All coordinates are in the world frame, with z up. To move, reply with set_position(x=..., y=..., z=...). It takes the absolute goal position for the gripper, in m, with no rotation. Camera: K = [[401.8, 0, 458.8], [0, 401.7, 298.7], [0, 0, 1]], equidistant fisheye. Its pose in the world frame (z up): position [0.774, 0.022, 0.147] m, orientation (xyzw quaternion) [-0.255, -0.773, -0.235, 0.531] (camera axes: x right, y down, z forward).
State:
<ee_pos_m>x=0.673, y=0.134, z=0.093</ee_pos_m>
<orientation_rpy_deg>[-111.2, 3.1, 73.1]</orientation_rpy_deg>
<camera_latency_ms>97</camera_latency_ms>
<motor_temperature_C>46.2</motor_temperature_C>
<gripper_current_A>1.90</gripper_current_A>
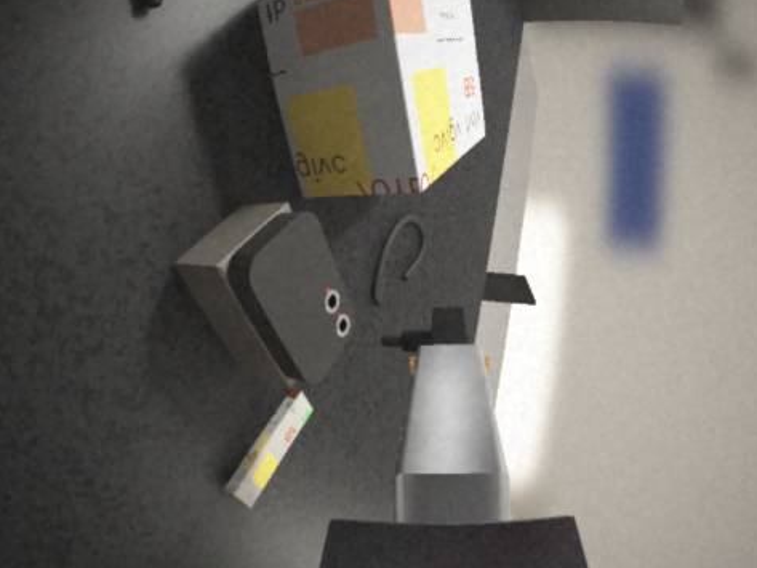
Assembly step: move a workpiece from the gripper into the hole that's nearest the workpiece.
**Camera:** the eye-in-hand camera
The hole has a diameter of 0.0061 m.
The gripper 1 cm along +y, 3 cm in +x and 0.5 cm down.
set_position(x=0.703, y=0.144, z=0.088)
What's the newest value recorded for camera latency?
97 ms
